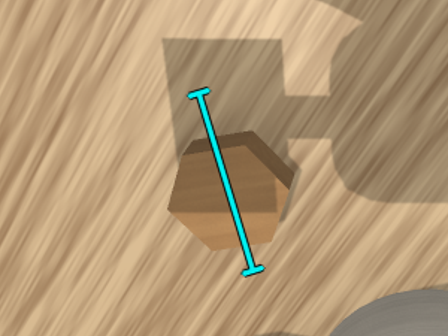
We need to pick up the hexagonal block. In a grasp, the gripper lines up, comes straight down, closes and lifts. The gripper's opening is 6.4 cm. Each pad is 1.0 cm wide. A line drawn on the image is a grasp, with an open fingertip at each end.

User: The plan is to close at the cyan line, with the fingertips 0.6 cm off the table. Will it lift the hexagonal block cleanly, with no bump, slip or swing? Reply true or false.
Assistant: true
